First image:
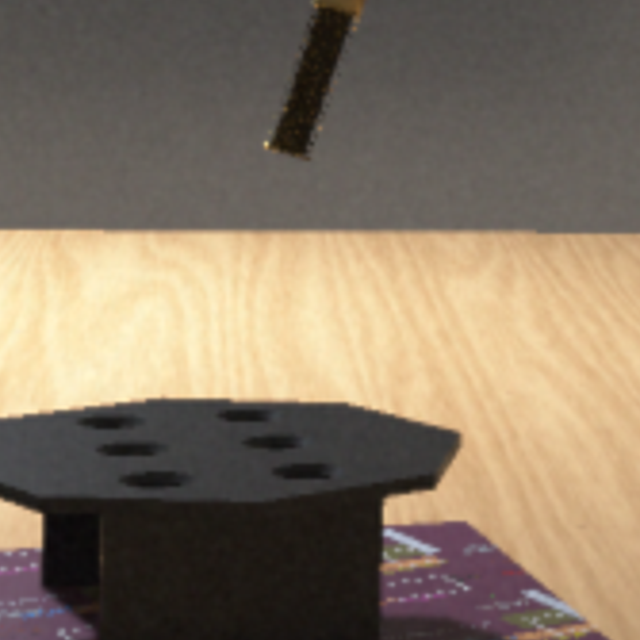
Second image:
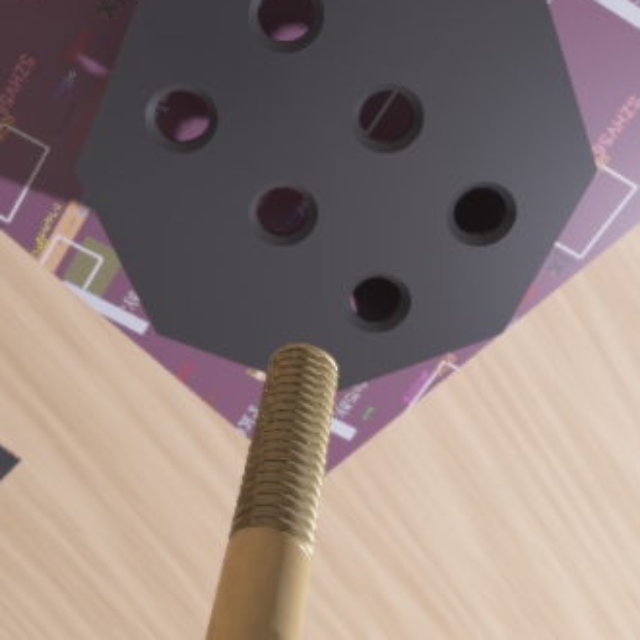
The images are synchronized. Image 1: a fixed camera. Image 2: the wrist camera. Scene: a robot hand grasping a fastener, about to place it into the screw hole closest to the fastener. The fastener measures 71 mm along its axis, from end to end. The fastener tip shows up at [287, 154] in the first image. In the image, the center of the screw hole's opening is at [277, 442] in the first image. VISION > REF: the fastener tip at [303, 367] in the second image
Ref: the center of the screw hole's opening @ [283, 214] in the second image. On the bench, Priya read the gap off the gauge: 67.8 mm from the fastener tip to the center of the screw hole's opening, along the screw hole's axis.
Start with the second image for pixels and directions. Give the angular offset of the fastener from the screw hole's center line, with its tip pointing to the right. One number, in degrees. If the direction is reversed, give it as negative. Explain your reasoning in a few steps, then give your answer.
Tip at [303, 367]
30 mm back along its center line: [275, 517]
If it were straight, that would be at [319, 485]
The difference has a component of 48.7 px to the left
At about 7.17 px/mm, that's 48.7 / 7.17 = 6.8 mm
Its back end leans asin(6.8 / 30) = 13° that way, so its tip points to the right
=> +13
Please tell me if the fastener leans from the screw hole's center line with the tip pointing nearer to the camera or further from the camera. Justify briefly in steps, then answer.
Tip at [303, 367]
30 mm back along its center line: [275, 517]
If it were straight, that would be at [319, 485]
The difference has a component of 33.9 px further from the camera
At about 5.88 px/mm, that's 33.9 / 5.88 = 5.8 mm
Its back end leans asin(5.8 / 30) = 11° that way, so its tip points nearer to the camera
=> nearer
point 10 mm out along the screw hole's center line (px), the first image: [278, 399]
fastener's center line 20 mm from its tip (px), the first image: [314, 73]
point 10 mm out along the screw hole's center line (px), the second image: [285, 231]
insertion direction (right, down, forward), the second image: [0.00, -0.34, 0.94]
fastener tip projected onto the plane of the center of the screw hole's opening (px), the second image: [283, 214]
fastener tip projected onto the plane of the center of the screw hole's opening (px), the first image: [277, 442]
